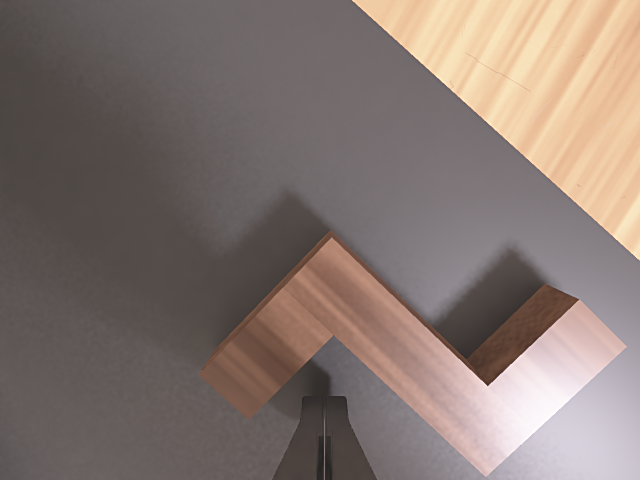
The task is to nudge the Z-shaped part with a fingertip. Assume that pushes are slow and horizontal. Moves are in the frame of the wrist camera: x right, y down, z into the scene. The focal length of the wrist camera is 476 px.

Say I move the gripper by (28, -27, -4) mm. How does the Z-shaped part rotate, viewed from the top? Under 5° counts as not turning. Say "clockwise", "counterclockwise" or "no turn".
no turn

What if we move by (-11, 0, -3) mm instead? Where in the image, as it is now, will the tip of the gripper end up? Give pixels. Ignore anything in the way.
(291, 421)
